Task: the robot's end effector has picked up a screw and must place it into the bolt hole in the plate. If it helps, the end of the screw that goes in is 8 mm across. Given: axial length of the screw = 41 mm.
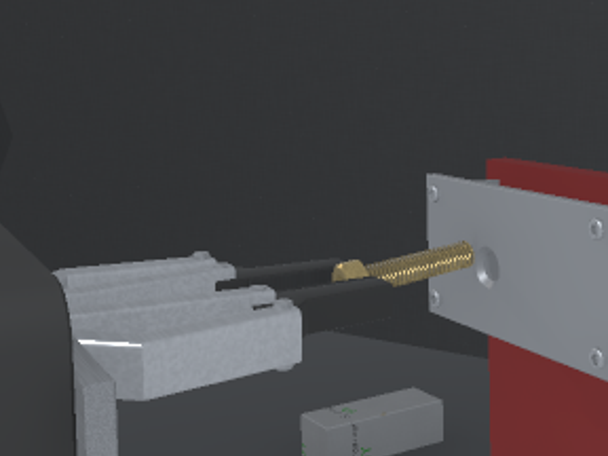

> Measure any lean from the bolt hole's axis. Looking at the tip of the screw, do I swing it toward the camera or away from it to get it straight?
Away

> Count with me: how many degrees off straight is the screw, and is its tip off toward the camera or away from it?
4 degrees, toward the camera.

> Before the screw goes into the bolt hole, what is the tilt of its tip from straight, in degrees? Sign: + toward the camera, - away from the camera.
+4°

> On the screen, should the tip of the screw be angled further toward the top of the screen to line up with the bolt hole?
No

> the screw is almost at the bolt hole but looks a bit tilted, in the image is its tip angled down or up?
its tip is angled up.

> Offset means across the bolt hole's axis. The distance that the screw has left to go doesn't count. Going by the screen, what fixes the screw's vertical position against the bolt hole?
Bring it lower

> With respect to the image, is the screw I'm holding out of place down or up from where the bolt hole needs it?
up

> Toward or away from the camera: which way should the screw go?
Toward the camera
